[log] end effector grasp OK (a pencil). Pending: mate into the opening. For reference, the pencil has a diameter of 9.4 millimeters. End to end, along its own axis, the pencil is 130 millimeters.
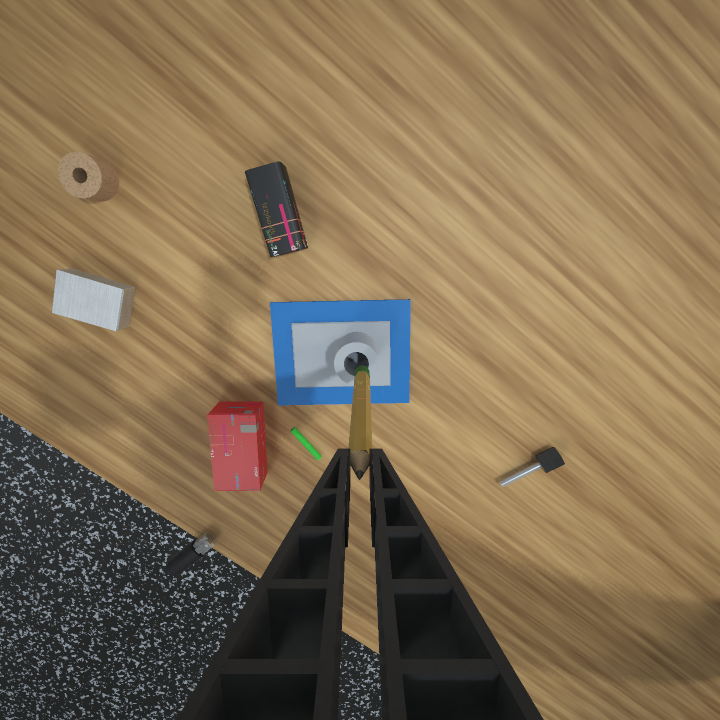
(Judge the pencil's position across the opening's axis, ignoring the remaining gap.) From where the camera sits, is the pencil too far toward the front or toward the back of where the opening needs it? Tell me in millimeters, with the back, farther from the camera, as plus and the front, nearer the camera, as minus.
+2.9 mm
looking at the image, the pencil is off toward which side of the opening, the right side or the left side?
the right side
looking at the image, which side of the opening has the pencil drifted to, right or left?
right
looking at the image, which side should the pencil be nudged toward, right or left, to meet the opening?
left
